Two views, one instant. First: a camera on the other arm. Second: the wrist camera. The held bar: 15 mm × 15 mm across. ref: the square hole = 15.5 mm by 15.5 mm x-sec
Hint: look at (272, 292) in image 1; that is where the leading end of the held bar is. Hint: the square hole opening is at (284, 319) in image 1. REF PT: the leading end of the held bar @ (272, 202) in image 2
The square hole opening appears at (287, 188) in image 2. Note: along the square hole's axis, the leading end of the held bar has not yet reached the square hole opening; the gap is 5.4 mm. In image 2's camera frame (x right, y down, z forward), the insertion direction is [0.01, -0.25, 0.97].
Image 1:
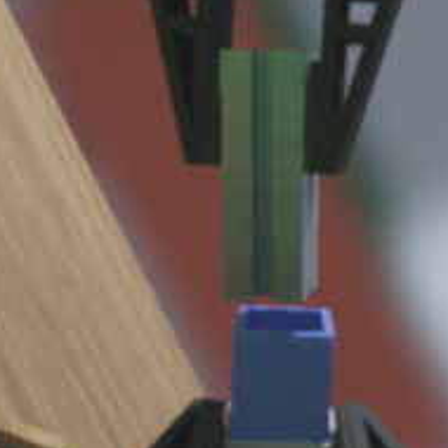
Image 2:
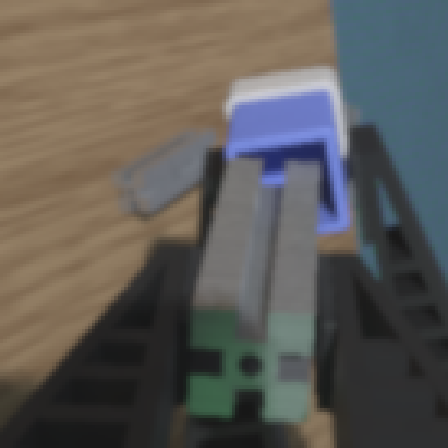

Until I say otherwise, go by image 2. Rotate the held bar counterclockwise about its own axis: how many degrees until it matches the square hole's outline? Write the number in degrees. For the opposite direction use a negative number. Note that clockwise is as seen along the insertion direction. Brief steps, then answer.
Across its leading end, its midline runs from (227, 199) to (317, 205)
Matched to the square hole, that would run from (228, 208) to (317, 196)
So it's rolled about 12° clockwise
Final answer: 12

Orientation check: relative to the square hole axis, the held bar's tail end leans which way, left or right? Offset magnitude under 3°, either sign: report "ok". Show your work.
Leading end at (272, 202)
30 mm back along its center line: (259, 298)
If it were straight, that would be at (267, 295)
The difference has a component of 7.4 px left
At about 7.26 px/mm, that's 7.4 / 7.26 = 1.0 mm
Its tail end leans asin(1.0 / 30) = 2° that way, so its leading end points right
Final answer: ok

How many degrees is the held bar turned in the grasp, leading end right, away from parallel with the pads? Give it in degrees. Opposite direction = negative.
3

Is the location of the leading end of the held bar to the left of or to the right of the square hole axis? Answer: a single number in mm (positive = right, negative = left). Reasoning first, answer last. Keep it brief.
Leading end at (272, 202), square hole at (287, 188)
Gap along the axis ≈ 5.4 mm
Pushed straight in, it lands at (273, 189)
Its miss has a component of 14.4 px left
Scale that way ≈ 5.85 px/mm
Offset = 14.4 / 5.85 = 2.5 mm
Final answer: -2.5
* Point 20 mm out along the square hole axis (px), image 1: (288, 219)
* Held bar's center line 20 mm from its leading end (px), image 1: (272, 190)
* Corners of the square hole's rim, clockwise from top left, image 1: (246, 307), (321, 310), (325, 332), (241, 329)
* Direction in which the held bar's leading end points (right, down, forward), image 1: [-0.01, 0.98, 0.18]
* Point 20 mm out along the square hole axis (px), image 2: (286, 241)
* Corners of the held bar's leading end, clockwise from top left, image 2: (229, 157), (320, 163), (314, 246), (225, 240)
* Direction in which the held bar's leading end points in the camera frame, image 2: [0.04, -0.27, 0.96]
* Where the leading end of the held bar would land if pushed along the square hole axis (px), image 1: (271, 319)

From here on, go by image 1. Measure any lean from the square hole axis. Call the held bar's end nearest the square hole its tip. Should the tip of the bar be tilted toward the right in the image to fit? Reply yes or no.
no

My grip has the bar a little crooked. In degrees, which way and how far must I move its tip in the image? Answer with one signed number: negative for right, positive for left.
2°
